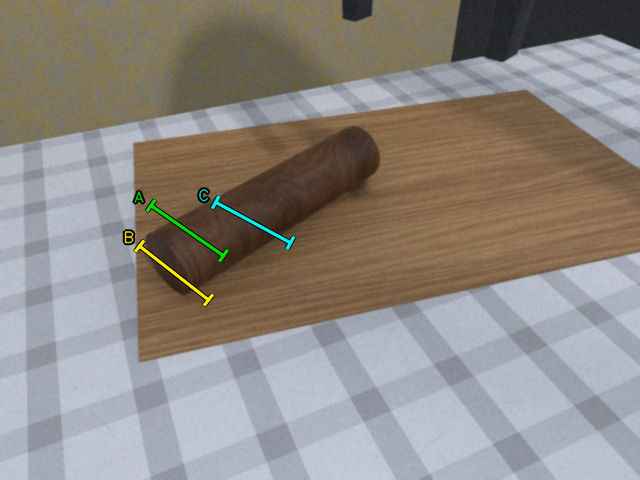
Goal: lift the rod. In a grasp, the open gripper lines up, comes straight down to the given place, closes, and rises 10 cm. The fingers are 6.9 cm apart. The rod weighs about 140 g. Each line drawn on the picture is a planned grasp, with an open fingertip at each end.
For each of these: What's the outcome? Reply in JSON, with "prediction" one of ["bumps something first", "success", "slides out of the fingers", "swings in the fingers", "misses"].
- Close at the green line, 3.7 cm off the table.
{"prediction": "slides out of the fingers"}
